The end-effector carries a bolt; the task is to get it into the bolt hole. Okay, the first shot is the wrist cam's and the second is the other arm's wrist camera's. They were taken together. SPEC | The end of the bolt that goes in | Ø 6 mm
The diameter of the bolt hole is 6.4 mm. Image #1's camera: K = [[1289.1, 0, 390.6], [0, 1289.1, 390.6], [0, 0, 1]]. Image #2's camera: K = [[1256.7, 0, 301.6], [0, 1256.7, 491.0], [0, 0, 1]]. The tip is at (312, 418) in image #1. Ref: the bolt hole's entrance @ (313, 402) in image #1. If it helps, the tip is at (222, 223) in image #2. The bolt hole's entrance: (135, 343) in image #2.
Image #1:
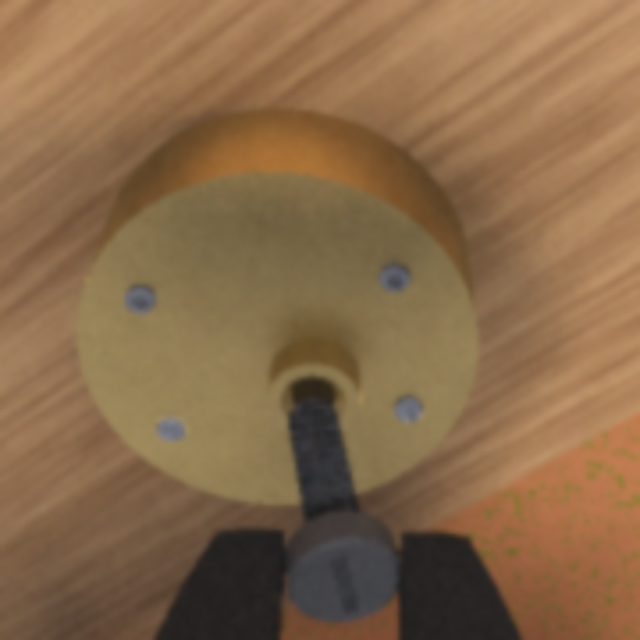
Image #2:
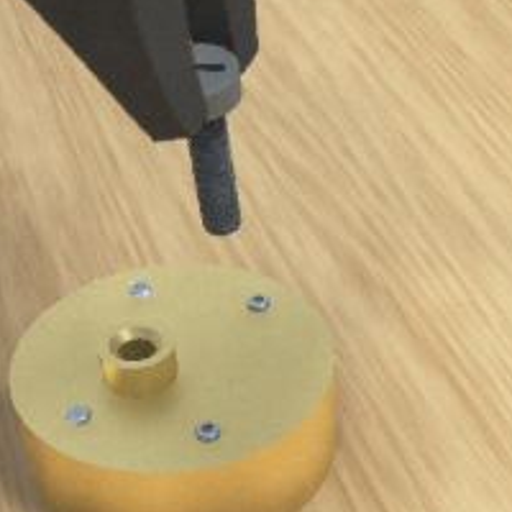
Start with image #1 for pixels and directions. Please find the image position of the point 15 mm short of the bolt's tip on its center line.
(329, 502)

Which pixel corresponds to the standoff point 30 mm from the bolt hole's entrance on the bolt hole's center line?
(304, 548)

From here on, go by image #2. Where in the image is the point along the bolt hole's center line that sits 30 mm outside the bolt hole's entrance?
(111, 190)

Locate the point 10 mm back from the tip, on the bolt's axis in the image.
(213, 171)

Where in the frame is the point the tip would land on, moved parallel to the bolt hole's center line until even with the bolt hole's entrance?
(235, 367)

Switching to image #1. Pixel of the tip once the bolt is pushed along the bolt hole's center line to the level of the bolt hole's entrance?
(319, 290)

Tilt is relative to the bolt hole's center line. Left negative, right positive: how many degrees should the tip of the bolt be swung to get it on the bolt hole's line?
9°

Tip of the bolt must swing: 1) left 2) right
2

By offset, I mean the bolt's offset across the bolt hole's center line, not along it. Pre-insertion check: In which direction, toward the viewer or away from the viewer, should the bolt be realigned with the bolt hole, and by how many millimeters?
Away from the viewer, 18.5 mm

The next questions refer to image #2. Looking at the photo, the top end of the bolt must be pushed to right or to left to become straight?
right
